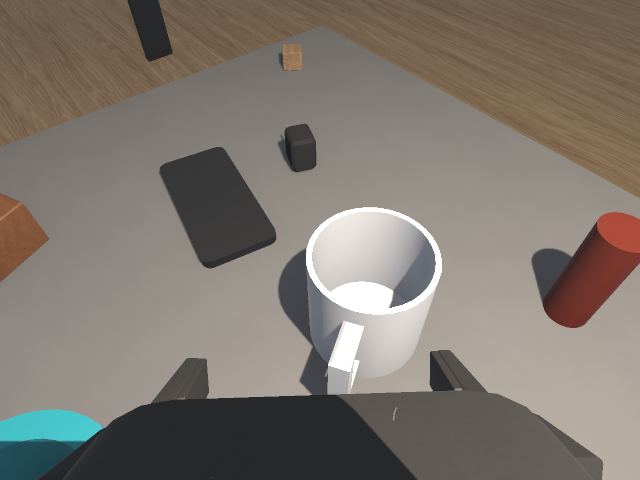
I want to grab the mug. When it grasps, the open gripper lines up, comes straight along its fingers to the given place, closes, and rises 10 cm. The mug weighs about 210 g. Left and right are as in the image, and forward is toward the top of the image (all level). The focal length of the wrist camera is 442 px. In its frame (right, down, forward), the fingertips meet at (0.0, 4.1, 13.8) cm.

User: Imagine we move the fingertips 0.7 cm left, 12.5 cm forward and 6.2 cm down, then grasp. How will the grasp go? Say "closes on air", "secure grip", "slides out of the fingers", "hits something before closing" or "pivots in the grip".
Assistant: closes on air
